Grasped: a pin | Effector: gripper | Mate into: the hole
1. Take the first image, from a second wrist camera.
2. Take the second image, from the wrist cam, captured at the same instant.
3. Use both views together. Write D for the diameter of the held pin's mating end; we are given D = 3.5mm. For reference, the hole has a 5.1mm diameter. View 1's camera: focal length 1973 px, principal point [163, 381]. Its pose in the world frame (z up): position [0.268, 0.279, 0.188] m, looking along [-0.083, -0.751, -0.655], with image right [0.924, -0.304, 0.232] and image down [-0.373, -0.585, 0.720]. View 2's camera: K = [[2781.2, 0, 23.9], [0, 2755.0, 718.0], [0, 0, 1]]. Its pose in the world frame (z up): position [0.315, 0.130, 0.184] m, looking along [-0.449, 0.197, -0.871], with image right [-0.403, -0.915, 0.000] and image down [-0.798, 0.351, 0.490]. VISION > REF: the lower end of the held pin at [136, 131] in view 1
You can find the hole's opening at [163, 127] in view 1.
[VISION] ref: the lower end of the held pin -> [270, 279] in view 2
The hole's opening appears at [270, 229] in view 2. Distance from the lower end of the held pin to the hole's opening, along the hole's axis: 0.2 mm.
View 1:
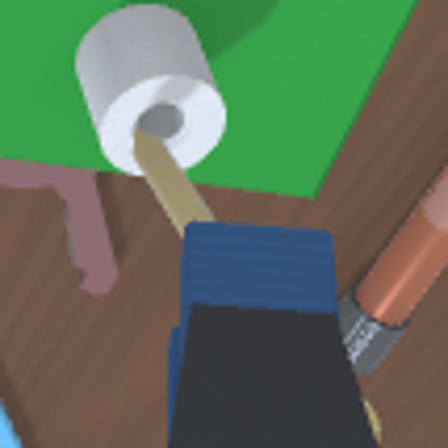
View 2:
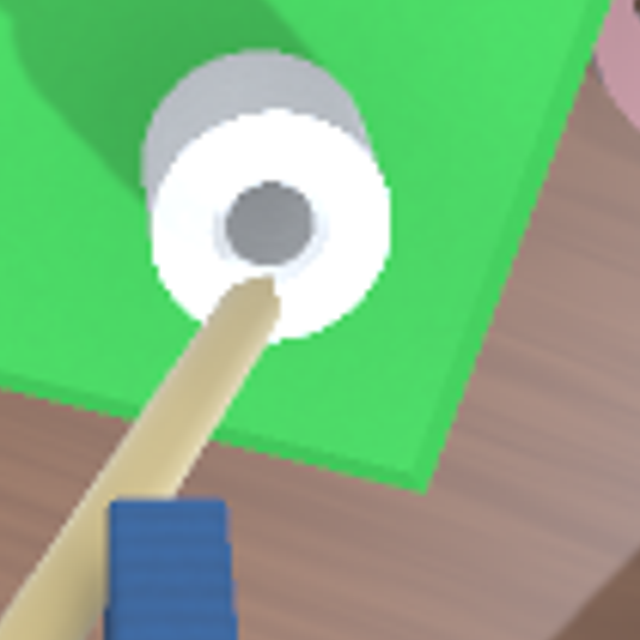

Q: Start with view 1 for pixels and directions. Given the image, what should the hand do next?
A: Swing the pin's tail end 6 degrees to the left and 15 degrees further from the camera, pivoting on its tip. Move the pin 2.8 mm to the right and 1.0 mm further from the camera. Then slide it straight in.

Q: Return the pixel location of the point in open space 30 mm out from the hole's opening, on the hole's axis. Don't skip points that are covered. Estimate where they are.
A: [235, 326]

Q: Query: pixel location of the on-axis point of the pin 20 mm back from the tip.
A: [187, 211]

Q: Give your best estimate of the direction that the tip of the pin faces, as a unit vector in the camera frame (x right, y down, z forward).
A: [-0.26, -0.49, 0.83]

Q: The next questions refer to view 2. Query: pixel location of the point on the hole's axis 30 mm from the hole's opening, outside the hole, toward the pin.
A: [319, 439]

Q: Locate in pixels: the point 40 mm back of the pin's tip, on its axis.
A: [85, 564]

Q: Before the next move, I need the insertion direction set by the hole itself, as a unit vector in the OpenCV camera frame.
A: [0.00, -0.49, 0.87]

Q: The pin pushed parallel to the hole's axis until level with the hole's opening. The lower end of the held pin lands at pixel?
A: [269, 277]

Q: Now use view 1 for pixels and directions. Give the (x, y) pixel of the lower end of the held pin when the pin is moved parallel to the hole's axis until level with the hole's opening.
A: [135, 129]
